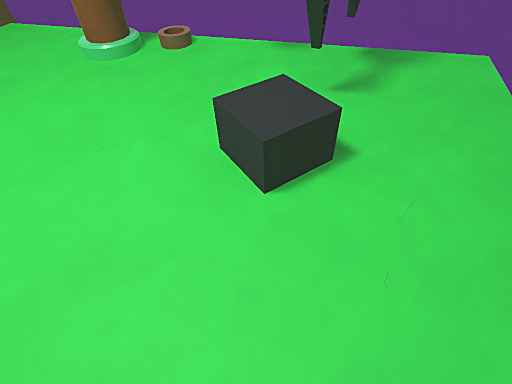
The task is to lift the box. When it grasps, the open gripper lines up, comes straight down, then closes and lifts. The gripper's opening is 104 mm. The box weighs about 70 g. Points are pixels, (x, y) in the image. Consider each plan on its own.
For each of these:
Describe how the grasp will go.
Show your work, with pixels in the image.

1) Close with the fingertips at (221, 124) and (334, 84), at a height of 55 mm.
Way in: clear.
Between the pads: nothing. They close 3 mm short of it.
Answer: The fingers miss it, and close on air.

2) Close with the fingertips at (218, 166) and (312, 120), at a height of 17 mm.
Way in: clear.
The fingers overlap it by 35 mm from their tips.
Width at the pads: 73 mm
Once gripped, the pads press on it head-on.
Weight: about 70 g
Center of mass: (274, 129), 1 mm horizontally from the middle of where it's gripped
The pads can hold that.
Answer: It's held firmly, and lifts cleanly.

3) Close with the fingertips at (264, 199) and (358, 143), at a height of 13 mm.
Way in: clear.
Between the pads: nothing. They close 4 mm to the side of it.
Answer: The fingers miss it, and close on air.
